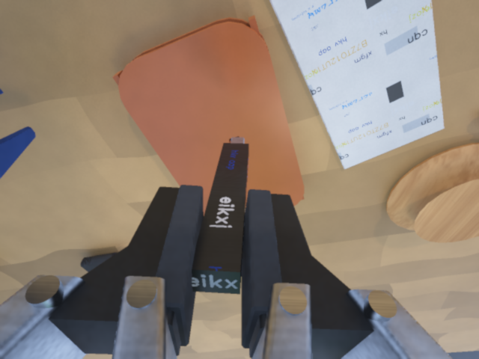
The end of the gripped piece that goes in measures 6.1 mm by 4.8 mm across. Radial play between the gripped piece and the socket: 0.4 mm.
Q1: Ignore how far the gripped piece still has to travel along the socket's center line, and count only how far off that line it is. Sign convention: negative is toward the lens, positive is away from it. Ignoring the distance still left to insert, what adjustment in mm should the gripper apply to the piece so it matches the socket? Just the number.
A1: 18.8
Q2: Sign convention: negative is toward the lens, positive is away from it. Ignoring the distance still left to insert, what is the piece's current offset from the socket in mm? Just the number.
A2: -18.8
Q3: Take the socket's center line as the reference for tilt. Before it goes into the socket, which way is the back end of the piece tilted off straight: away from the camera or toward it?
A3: The back end is tilted 8° toward the camera.
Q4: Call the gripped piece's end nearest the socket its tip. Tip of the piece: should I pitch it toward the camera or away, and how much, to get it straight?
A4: Toward, 8°
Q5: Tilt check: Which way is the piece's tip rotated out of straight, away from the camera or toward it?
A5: The tip is rotated 8° away from the camera.
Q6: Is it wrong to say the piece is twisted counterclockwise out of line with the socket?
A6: Yes
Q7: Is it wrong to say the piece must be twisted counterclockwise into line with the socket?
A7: No
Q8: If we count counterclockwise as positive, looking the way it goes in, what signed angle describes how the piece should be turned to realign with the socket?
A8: 20°
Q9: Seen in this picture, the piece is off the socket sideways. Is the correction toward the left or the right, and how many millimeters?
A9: Toward the left, 1.4 mm
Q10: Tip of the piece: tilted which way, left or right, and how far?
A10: 3° to the right
